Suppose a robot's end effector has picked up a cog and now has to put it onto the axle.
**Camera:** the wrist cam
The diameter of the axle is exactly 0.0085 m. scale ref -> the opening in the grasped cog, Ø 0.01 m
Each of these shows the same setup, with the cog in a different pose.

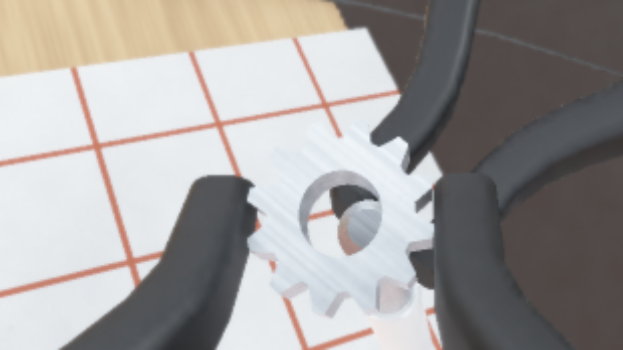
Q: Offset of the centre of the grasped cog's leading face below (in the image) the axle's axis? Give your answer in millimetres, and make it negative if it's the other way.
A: 2.2
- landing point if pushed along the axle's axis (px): [355, 244]

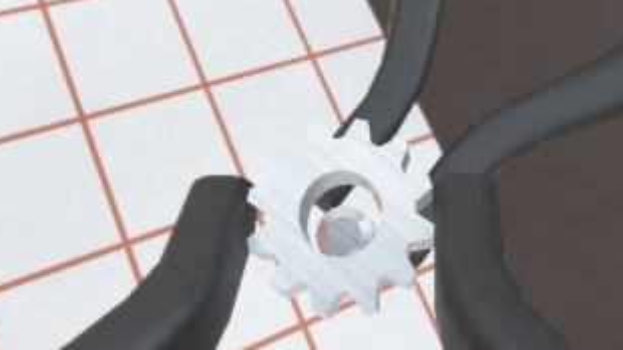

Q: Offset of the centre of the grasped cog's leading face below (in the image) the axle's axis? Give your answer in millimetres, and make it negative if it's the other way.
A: -0.5
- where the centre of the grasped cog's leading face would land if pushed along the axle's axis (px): [352, 231]

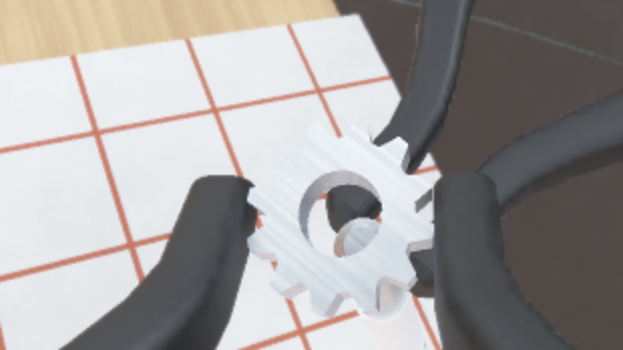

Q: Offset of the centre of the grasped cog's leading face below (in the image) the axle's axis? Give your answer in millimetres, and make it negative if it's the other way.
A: 2.2
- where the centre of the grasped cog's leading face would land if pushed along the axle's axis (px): [362, 259]

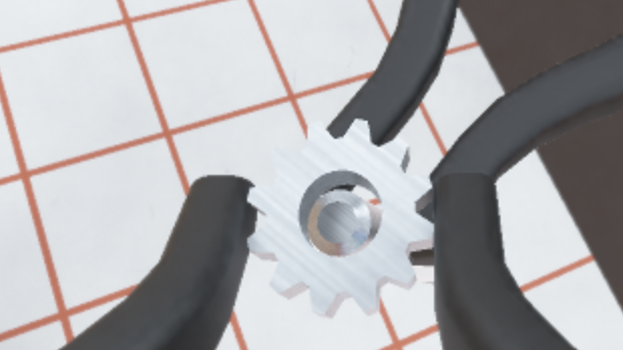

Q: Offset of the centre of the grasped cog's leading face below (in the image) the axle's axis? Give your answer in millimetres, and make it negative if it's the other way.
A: 0.5
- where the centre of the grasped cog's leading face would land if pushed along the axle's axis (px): [350, 225]

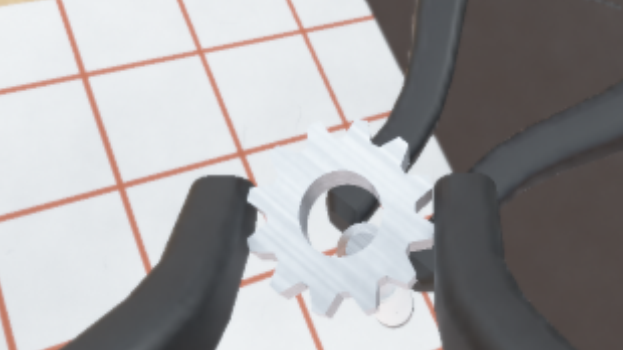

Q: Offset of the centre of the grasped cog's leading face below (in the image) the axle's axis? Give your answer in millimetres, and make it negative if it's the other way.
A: 0.0
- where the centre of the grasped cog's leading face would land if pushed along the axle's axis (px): [361, 250]

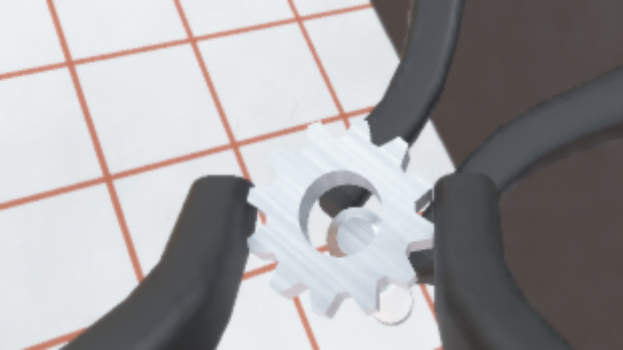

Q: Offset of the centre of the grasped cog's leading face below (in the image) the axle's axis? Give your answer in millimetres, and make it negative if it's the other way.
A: -0.2
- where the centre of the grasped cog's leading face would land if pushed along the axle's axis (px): [353, 235]
